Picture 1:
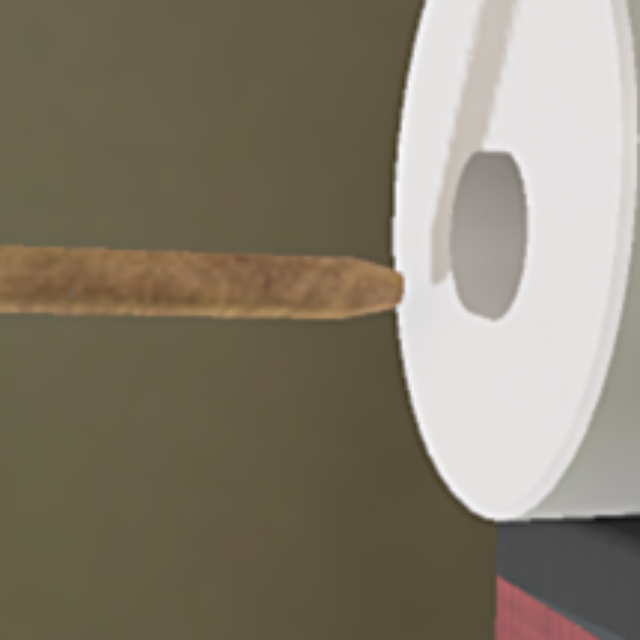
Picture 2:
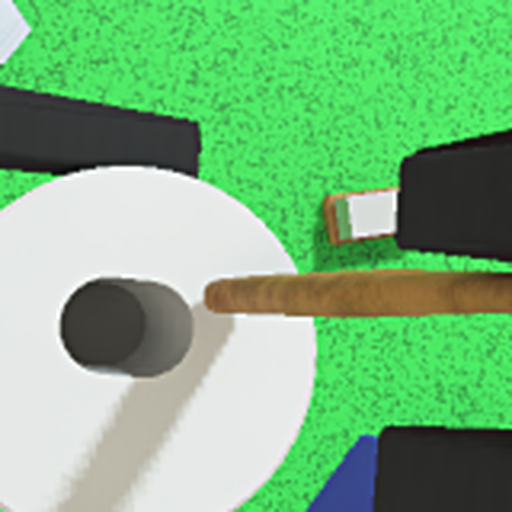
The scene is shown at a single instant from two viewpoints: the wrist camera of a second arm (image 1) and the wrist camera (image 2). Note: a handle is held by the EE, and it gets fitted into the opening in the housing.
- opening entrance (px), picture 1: [486, 233]
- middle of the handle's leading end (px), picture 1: [396, 290]
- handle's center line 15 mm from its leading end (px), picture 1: [197, 284]
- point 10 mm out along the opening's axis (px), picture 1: [348, 227]
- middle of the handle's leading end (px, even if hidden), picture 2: [228, 294]
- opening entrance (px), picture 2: [127, 327]
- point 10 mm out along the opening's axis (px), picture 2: [141, 328]
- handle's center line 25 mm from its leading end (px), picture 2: [288, 294]
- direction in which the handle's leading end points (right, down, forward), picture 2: [-0.42, 0.03, 0.91]
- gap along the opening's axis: 3.0 mm
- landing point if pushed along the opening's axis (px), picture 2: [222, 294]
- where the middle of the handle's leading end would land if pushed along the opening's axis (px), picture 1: [433, 291]
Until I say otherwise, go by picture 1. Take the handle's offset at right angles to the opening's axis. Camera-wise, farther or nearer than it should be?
Farther
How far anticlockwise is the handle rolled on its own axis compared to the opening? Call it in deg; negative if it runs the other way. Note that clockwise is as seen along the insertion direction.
12.1
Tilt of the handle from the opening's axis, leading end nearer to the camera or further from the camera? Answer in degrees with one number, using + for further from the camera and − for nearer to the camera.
-2.1
